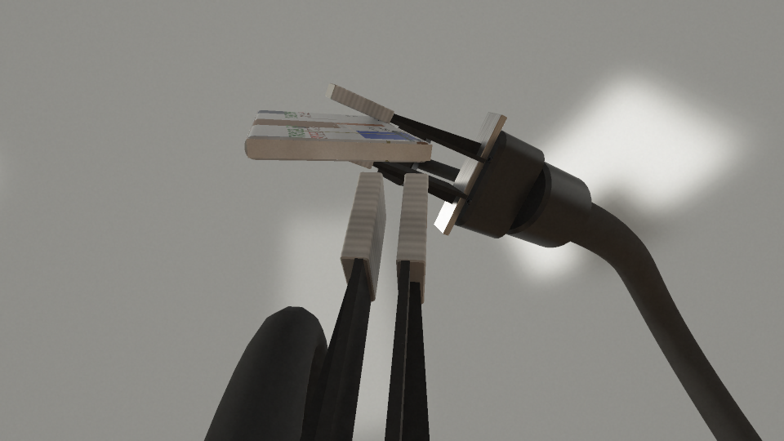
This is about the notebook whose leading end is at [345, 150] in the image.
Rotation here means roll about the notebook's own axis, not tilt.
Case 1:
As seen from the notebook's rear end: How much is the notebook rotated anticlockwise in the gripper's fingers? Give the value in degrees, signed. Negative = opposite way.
-19
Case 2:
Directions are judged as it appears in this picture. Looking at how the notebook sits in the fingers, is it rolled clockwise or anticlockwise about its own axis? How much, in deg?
anticlockwise, 19°
